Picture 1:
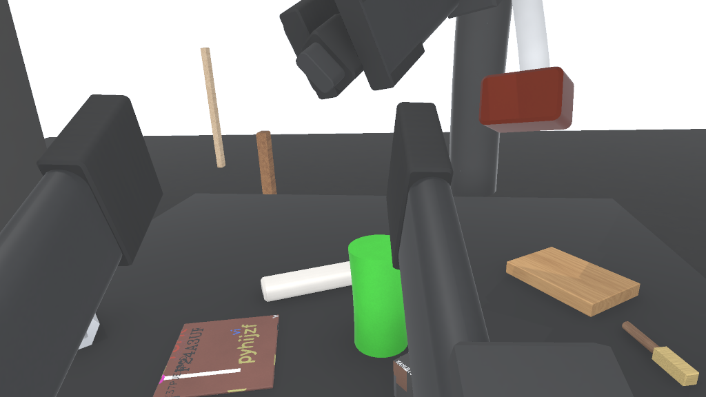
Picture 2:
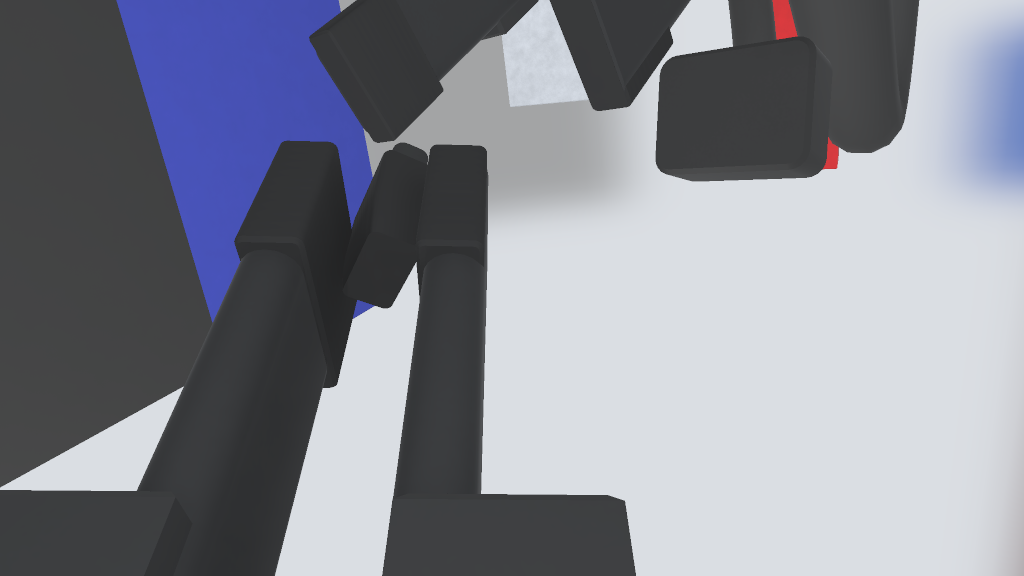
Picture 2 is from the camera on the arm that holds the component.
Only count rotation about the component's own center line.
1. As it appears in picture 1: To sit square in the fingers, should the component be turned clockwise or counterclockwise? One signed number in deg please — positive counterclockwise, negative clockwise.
-26
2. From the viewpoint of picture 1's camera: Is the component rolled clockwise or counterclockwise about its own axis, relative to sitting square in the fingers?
Counterclockwise
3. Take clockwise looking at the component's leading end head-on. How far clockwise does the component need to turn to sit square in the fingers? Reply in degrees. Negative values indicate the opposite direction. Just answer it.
26
